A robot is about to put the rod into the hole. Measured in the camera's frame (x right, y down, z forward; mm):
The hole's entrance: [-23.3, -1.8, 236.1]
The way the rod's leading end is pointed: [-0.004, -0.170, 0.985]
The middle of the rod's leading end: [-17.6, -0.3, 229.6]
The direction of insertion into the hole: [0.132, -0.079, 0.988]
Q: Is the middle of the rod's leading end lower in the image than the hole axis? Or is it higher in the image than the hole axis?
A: Lower
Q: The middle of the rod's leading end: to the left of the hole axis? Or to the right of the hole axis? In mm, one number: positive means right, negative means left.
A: 6.4
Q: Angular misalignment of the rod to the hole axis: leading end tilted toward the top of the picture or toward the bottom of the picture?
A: Up
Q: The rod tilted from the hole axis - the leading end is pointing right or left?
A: Left
